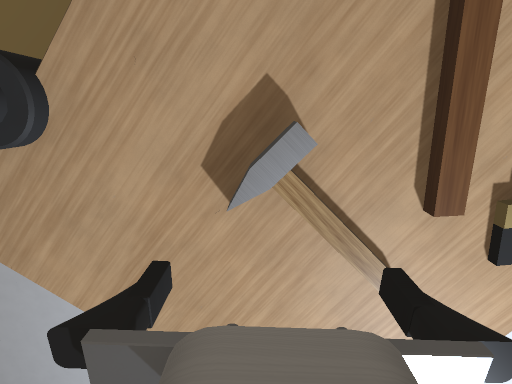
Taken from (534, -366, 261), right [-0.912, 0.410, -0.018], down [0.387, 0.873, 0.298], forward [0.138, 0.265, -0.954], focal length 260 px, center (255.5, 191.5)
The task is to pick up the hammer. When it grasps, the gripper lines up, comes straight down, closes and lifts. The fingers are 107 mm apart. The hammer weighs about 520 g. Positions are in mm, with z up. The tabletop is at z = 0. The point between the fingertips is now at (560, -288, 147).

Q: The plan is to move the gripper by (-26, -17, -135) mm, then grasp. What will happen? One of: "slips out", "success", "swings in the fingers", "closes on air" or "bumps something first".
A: success
